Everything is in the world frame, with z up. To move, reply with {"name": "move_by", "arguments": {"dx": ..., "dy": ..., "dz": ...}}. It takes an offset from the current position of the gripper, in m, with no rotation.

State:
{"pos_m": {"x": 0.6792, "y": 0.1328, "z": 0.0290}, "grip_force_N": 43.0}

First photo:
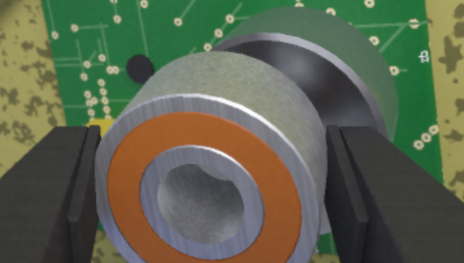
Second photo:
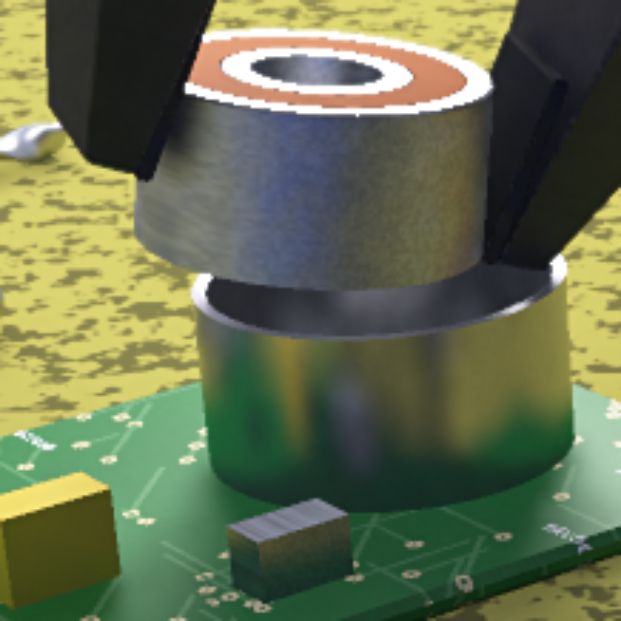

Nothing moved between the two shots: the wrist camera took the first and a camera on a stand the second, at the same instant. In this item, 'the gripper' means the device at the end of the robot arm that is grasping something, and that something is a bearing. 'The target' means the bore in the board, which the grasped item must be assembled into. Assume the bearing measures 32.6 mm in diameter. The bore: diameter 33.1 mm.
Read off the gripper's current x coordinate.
0.6792
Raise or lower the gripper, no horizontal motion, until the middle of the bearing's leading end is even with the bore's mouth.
{"name": "move_by", "arguments": {"dx": 0.0000, "dy": 0.0000, "dz": -0.0053}}
